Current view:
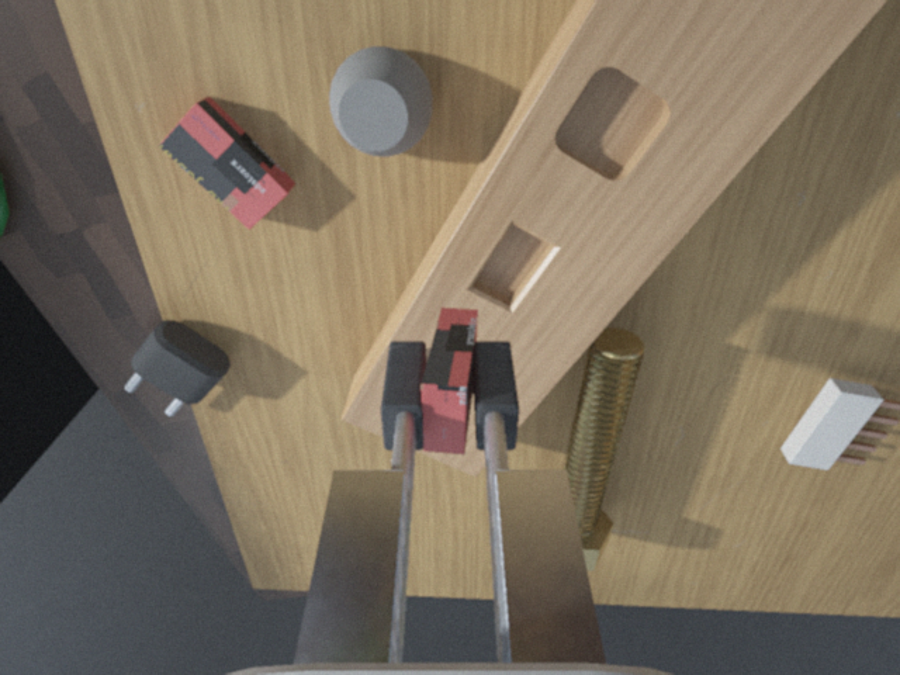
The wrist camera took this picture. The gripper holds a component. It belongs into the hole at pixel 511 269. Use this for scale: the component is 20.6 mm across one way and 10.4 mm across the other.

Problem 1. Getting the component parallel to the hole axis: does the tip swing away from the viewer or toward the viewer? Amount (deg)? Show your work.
If it were straight, the component would be seen about 35° from end-on
It's seen about 32° from end-on
Its tail end leans 35 - 32 = 3° toward the viewer, so its tip points away from the viewer
Answer: toward, 3 degrees

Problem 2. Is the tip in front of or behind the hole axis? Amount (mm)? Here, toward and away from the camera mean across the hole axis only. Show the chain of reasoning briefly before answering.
Tip at (459, 339), hole at (511, 269)
Gap along the axis ≈ 27.1 mm
Pushed straight in, it lands at (462, 292)
Its miss has a component of 23.0 px away from the viewer
Scale that way ≈ 2.71 px/mm
Offset = 23.0 / 2.71 = 8.5 mm
Answer: behind, 8.5 mm

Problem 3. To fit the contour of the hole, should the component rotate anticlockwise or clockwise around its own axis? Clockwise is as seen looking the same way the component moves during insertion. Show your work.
Across its tip, its midline runs from (441, 337) to (477, 340)
Matched to the hole, that would run from (443, 330) to (474, 347)
So it's rolled about 29° anticlockwise
Answer: clockwise

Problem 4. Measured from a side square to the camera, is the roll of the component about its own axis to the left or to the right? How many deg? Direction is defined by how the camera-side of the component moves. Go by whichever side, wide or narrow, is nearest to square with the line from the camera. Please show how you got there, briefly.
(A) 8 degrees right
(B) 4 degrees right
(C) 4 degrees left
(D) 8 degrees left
Across its tip, its midline runs from (441, 337) to (477, 340)
Square to the camera, that would run from (441, 335) to (476, 342)
So it's rolled about 8° to the left
Answer: D

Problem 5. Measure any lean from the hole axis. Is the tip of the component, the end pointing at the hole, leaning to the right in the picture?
Yes

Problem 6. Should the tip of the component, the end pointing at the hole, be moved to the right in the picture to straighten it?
No

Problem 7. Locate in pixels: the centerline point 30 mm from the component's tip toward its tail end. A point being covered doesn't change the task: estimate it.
(447, 402)

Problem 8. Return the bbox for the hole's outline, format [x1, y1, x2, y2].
[471, 225, 554, 308]

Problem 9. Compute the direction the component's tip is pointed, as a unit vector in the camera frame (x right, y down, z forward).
[0.11, -0.52, 0.85]
